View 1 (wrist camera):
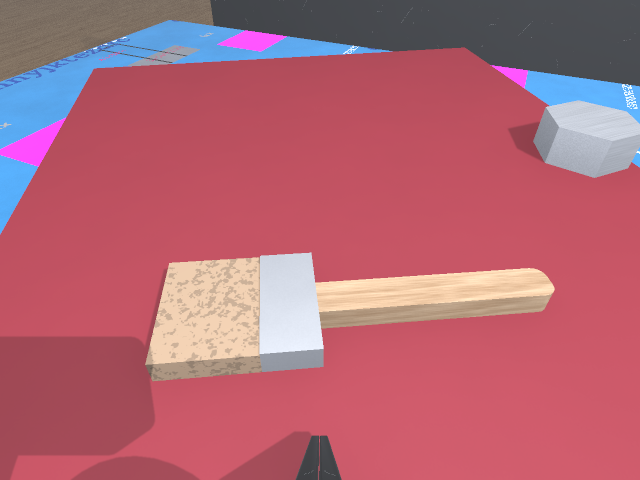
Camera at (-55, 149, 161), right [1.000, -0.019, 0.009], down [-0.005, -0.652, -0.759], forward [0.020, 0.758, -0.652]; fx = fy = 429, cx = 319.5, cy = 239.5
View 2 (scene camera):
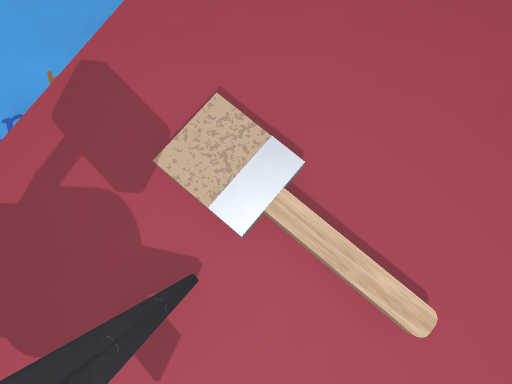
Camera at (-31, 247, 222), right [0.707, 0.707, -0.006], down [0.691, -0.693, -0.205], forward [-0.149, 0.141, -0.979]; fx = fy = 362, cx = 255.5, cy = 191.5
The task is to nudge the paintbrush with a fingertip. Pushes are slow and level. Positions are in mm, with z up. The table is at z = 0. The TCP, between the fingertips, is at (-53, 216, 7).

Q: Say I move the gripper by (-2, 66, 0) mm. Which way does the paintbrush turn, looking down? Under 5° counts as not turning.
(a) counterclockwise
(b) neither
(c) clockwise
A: b

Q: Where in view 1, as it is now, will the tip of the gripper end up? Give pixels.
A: (313, 304)

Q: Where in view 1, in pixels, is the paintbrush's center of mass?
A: (312, 305)

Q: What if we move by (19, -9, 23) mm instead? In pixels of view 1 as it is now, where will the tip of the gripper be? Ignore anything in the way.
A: (384, 445)

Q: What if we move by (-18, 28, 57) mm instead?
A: (260, 276)
